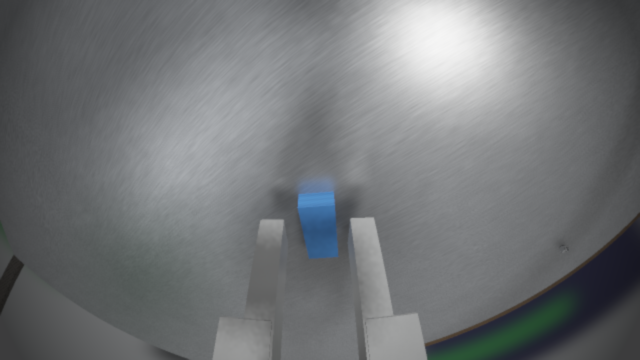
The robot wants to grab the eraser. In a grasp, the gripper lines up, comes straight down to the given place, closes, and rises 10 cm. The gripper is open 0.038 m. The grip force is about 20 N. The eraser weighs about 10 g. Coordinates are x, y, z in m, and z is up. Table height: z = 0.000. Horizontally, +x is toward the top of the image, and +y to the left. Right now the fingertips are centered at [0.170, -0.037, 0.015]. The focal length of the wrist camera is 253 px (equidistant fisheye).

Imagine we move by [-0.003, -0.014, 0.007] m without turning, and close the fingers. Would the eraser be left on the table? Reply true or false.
true

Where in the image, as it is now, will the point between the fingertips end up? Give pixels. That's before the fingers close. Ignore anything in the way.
[340, 243]

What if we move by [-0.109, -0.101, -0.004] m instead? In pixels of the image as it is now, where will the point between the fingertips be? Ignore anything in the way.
[418, 292]

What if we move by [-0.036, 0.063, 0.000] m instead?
[232, 260]

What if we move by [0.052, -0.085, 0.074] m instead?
[548, 276]
